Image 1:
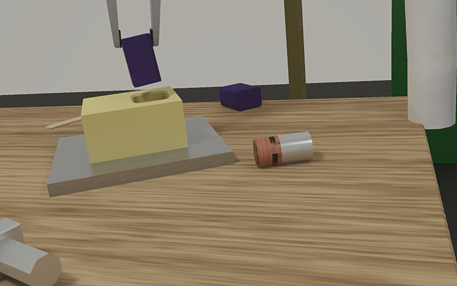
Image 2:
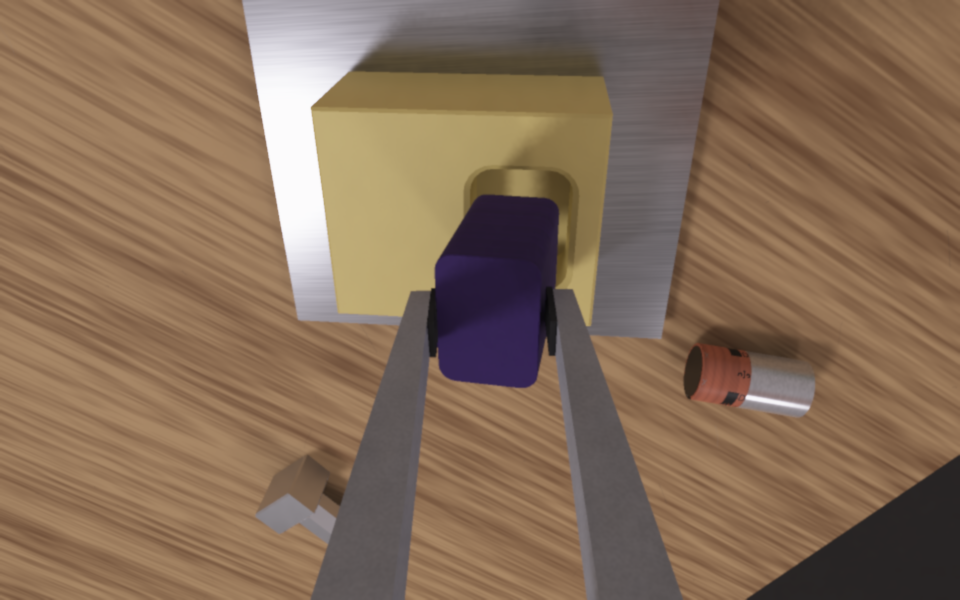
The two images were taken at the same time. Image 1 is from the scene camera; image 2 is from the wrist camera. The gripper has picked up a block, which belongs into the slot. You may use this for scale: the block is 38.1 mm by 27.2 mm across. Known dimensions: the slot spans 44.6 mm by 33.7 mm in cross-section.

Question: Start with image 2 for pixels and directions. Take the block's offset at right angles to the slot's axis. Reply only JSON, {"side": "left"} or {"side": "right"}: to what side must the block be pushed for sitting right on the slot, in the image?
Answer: {"side": "right"}
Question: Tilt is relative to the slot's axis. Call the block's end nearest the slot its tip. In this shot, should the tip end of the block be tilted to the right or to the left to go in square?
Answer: It should be tilted to the left.
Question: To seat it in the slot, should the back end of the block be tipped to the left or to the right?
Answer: right
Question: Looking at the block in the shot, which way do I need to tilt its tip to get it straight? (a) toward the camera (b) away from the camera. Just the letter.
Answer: a
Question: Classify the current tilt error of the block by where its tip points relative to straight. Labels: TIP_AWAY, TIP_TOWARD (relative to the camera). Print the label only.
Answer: TIP_AWAY
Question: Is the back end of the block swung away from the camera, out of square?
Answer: No
